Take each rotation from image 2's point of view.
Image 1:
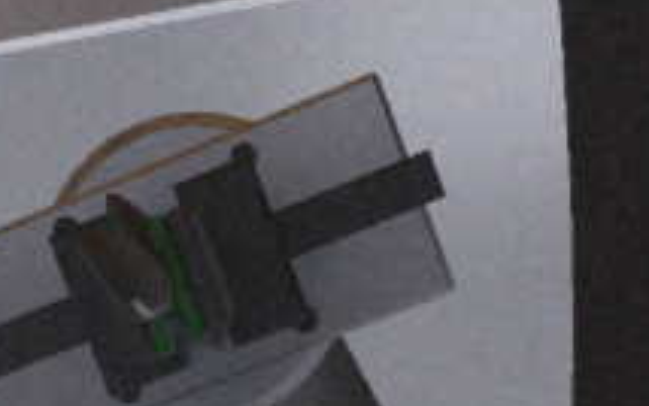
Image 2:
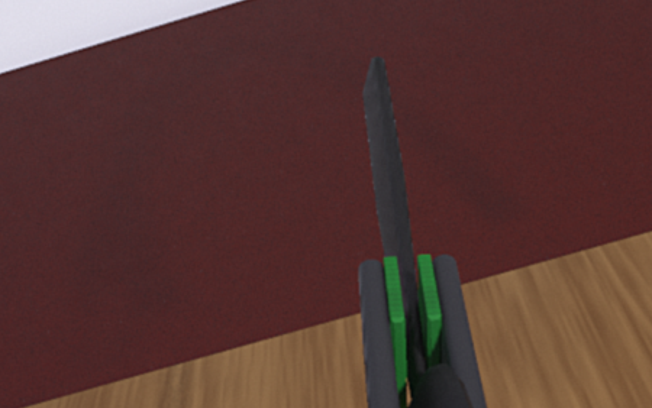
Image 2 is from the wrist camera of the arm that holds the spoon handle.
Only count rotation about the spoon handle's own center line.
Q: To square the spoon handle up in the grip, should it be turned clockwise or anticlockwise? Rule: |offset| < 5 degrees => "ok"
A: Anticlockwise
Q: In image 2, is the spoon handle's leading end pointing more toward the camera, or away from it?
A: Away
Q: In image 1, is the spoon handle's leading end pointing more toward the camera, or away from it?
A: Toward
